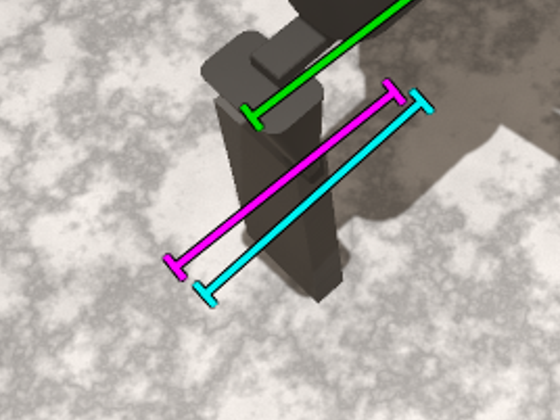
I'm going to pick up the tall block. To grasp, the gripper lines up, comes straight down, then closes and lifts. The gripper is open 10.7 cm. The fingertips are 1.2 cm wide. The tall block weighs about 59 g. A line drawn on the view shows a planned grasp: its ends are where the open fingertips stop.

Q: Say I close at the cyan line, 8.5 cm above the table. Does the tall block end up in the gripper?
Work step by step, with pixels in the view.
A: Open fingertips: [204, 294] and [421, 101]
Way in: clear.
The fingers overlap it by 2.1 cm from their tips.
Width at the pads: 1.3 cm
Once gripped, the pads press on it head-on.
Weight: about 59 g
Center of mass: [283, 197], 2.1 cm horizontally from the middle of where it's gripped
The pads can hold that.
Answer: Yes
